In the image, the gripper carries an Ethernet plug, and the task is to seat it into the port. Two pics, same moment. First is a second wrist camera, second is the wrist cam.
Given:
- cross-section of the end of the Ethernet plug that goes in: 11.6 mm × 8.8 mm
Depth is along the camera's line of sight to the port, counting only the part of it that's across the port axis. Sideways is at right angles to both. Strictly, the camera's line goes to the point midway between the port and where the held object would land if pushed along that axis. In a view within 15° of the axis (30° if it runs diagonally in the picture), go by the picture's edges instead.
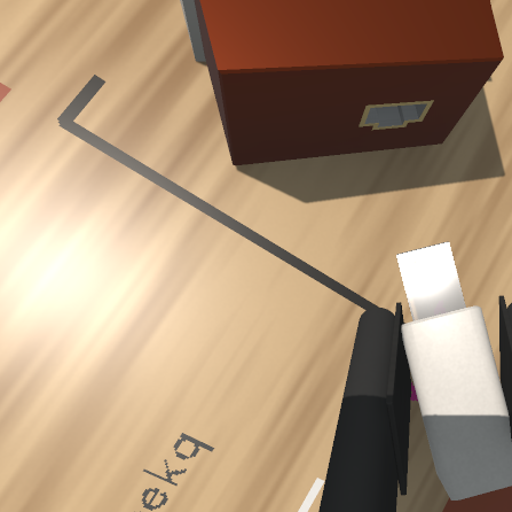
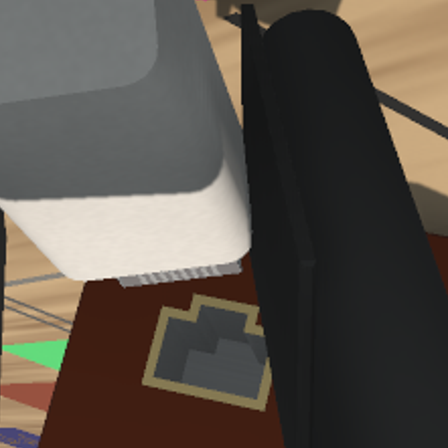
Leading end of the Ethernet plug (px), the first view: (423, 250)
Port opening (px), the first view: (395, 113)
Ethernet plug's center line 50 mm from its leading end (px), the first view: (480, 473)
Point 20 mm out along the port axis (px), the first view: (418, 206)
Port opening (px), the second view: (212, 357)
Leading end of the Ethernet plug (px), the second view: (180, 247)
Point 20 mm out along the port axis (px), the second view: (183, 309)
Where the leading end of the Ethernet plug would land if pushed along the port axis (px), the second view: (221, 326)
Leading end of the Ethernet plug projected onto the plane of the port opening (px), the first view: (391, 122)
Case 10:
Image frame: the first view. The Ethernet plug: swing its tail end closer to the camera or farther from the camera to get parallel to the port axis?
Farther
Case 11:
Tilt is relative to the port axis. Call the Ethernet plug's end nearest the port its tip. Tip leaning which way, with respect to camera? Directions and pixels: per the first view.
Away from the camera.
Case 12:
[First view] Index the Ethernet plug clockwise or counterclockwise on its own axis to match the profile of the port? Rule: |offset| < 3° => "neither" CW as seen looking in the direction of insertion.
Clockwise
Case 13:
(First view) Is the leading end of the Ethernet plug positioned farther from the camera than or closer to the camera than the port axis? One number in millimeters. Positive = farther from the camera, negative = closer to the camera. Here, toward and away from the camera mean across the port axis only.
4
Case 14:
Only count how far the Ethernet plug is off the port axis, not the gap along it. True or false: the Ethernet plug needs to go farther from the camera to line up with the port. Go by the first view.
False
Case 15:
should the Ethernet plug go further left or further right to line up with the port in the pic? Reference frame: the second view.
further left
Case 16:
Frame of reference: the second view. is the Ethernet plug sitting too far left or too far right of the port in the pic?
too far right
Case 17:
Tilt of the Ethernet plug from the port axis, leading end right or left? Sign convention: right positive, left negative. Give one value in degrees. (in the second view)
1
